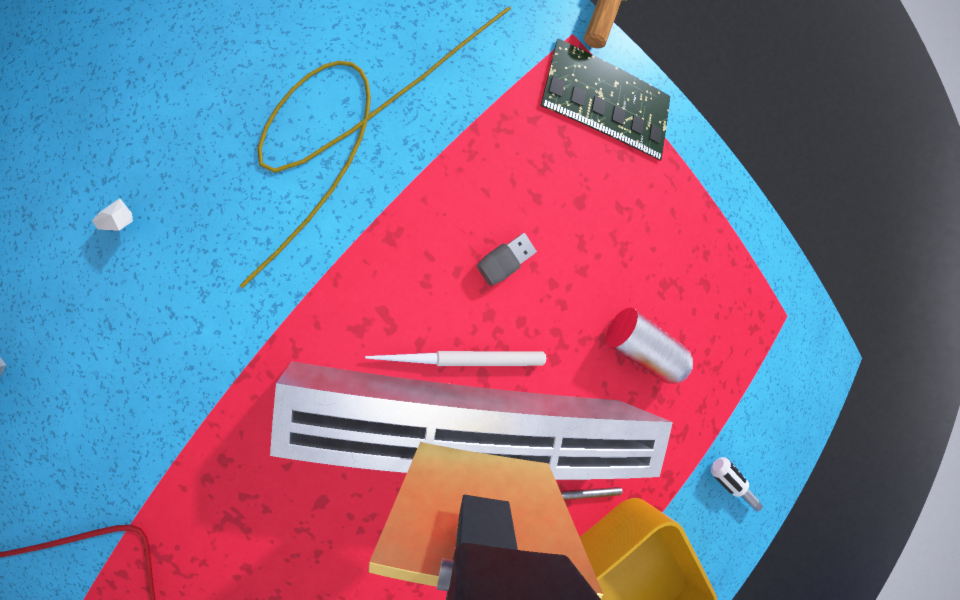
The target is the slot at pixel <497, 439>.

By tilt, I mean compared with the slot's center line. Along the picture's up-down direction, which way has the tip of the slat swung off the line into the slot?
Downward
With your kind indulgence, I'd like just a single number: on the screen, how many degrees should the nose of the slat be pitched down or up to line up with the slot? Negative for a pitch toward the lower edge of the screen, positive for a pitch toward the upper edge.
+2°
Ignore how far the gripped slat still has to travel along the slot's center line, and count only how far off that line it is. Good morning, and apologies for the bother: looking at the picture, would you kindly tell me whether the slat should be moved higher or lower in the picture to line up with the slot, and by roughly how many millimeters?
Higher, by 2.7 mm
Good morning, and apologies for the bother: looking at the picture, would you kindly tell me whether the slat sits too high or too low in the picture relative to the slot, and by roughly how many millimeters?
Too low, by 2.7 mm
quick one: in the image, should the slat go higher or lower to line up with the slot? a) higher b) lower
a
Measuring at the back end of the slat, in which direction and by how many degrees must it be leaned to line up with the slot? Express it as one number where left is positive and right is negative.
-16°
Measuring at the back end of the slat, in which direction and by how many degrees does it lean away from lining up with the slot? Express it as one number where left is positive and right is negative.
+16°
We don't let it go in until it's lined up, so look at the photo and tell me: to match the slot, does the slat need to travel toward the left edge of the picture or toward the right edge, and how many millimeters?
Toward the right edge, 9.0 mm
